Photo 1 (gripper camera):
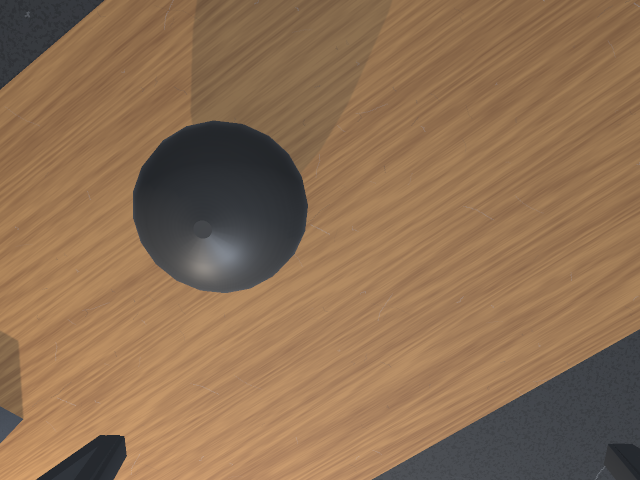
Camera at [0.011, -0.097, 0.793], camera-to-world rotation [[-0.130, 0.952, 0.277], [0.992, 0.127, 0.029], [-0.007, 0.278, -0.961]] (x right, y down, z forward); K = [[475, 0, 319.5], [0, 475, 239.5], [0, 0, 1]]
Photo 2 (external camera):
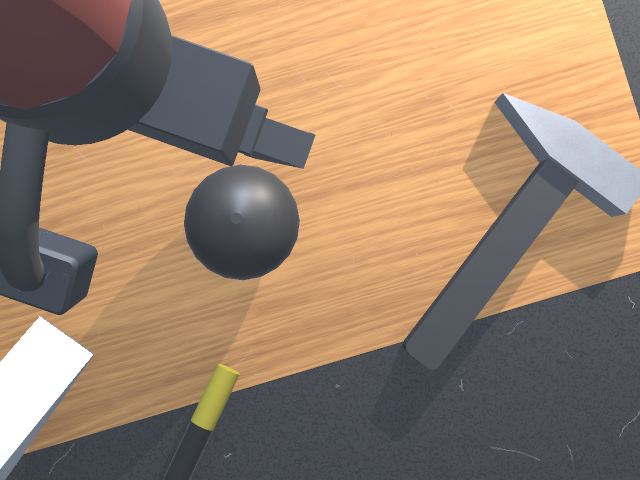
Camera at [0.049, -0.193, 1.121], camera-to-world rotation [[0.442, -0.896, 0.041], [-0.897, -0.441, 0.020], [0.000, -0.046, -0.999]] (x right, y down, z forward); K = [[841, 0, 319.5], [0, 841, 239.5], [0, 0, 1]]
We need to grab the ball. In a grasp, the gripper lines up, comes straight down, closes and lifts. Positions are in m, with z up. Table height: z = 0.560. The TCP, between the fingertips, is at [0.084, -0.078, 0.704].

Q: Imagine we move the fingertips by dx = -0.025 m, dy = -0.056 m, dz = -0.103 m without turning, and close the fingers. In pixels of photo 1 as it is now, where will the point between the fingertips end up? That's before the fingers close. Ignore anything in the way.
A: [219, 210]

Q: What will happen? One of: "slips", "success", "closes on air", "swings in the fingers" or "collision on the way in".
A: success

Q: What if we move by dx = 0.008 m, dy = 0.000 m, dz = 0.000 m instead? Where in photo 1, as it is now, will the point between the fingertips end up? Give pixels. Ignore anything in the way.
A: [360, 477]

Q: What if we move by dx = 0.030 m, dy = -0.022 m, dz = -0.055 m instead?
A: [278, 403]

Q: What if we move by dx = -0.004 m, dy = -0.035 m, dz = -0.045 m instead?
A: [244, 326]
